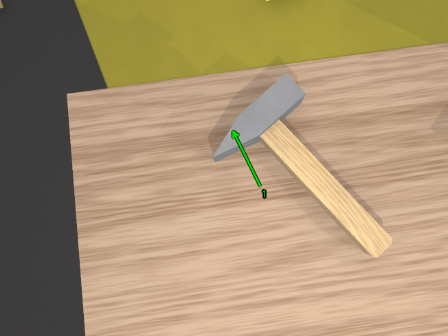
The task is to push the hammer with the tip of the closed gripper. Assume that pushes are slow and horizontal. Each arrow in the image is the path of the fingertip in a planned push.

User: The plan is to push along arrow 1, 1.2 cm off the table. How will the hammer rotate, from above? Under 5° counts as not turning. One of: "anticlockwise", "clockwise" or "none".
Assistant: clockwise
